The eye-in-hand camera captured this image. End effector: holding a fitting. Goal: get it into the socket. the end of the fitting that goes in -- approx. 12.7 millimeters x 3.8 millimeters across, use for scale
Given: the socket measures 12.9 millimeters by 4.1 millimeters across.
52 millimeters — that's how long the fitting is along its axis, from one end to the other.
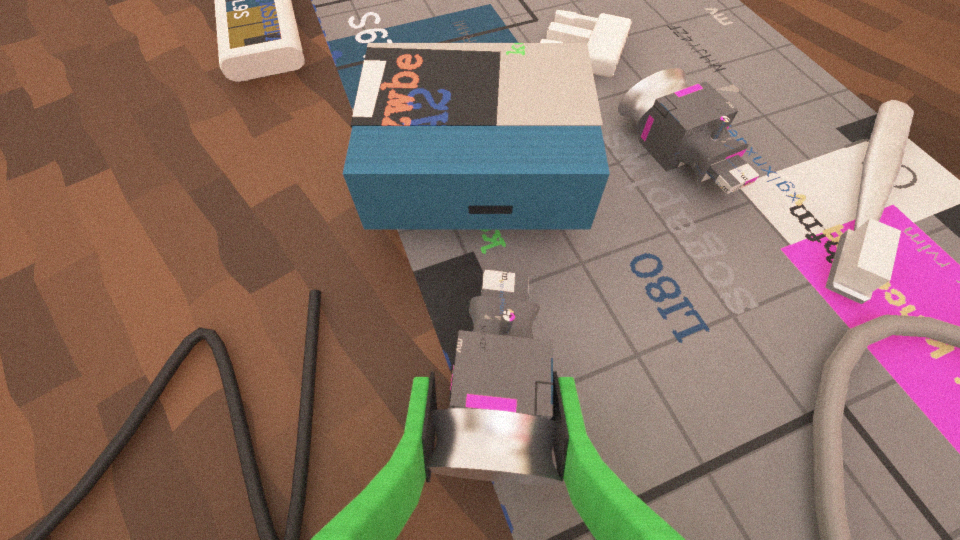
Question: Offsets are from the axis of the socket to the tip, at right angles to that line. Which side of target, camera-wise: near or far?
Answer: Far.

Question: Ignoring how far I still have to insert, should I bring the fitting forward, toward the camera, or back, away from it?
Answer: I should bring it forward.

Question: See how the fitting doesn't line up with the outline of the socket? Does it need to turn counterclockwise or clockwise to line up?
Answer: counterclockwise

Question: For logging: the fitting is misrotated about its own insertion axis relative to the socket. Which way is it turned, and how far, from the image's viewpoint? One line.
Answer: clockwise 5 degrees

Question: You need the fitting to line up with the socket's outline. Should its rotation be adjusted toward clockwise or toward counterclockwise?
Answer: It should be adjusted toward counterclockwise.

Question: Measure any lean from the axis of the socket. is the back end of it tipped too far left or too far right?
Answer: left

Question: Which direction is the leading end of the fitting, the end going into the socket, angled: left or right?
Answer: right

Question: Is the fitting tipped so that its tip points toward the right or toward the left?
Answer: Its tip points toward the right.

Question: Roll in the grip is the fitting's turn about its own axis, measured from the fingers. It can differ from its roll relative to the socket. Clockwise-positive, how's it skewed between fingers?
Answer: +5°

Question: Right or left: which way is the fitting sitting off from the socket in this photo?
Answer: right

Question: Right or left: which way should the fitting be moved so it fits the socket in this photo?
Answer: left
